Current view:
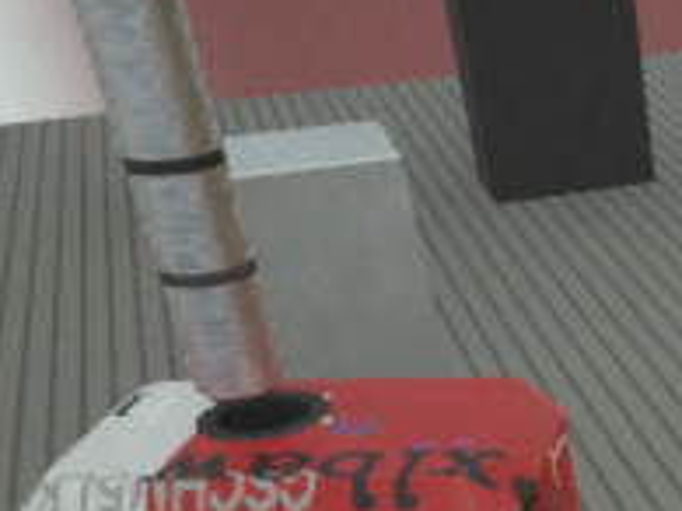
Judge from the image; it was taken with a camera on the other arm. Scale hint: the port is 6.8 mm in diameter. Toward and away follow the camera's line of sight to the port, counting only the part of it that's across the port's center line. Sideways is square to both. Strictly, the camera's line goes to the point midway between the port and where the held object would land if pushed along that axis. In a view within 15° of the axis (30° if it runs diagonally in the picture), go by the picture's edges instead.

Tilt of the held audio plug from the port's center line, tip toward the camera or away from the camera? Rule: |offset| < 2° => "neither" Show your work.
Tip at (245, 394)
20 mm back along its center line: (160, 109)
If it were straight, that would be at (160, 109)
The difference has a component of 0.0 px away from the camera
At about 3.13 px/mm, that's 0.0 / 3.13 = 0.0 mm
Its rear end leans asin(0.0 / 20) = 0° that way
Final answer: neither
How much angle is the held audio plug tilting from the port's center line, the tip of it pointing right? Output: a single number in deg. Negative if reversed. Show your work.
Tip at (245, 394)
20 mm back along its center line: (160, 109)
If it were straight, that would be at (160, 109)
The difference has a component of 0.0 px left
At about 16.49 px/mm, that's 0.0 / 16.49 = 0.0 mm
Its rear end leans asin(0.0 / 20) = 0° that way
Final answer: 0
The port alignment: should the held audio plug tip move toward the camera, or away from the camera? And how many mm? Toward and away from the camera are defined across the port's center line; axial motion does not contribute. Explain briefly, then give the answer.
Tip at (245, 394), port at (264, 414)
Gap along the axis ≈ 2.3 mm
Pushed straight in, it lands at (253, 422)
Its miss has a component of 5.7 px toward the camera
Scale that way ≈ 4.96 px/mm
Offset = 5.7 / 4.96 = 1.1 mm
Final answer: Away, 1.1 mm
